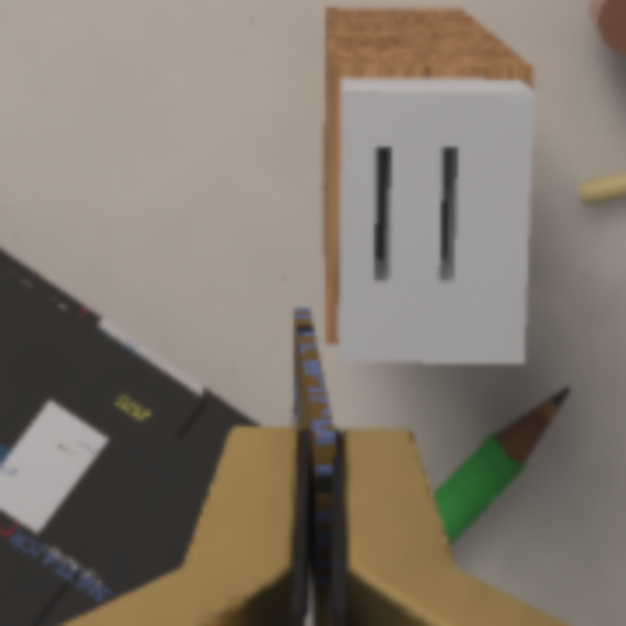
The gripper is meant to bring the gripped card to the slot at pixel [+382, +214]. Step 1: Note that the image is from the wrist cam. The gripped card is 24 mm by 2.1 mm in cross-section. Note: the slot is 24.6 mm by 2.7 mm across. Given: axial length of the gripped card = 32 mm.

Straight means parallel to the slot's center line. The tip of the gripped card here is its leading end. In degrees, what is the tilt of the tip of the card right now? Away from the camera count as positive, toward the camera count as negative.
-3°
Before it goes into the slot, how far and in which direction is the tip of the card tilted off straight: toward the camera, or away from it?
3° toward the camera
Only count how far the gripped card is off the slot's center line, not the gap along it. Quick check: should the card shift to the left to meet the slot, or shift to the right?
It should shift to the right.
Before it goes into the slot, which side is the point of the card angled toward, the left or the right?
It's angled toward the left.
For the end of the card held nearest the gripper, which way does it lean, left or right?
right
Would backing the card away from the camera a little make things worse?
Yes
